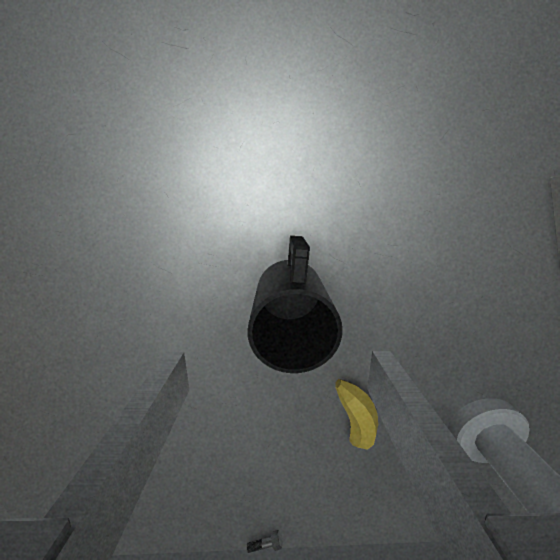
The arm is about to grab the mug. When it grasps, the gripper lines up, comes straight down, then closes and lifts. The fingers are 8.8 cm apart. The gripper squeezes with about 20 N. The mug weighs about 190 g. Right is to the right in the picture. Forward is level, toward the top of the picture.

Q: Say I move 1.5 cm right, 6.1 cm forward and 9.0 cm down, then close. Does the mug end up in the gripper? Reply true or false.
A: false

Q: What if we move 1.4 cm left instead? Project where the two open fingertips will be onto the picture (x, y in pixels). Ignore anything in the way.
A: [158, 369] and [339, 368]

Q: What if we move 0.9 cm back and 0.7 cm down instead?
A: [194, 375] and [362, 374]

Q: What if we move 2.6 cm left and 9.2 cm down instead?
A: [194, 297] and [299, 297]

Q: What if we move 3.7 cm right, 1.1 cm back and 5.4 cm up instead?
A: [253, 524] and [555, 521]

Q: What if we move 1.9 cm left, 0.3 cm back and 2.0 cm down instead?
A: [167, 351] and [323, 350]

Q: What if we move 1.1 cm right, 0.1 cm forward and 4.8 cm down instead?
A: [228, 321] and [359, 320]

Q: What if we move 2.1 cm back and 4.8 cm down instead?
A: [215, 349] and [341, 349]

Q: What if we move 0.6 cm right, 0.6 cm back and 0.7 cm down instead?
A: [204, 370] and [374, 369]
